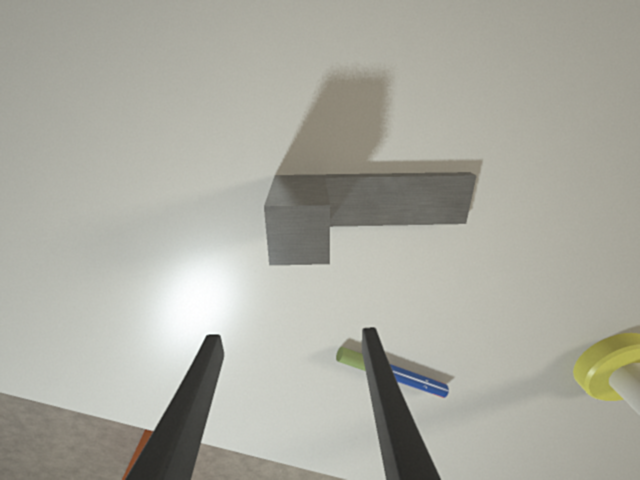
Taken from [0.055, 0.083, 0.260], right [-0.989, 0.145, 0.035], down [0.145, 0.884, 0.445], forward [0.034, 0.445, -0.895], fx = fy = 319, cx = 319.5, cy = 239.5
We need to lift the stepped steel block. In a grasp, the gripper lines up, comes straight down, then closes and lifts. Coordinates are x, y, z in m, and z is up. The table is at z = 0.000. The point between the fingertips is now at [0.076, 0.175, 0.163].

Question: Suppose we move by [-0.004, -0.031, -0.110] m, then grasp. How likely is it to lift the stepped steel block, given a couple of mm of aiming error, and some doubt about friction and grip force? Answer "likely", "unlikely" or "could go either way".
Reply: could go either way
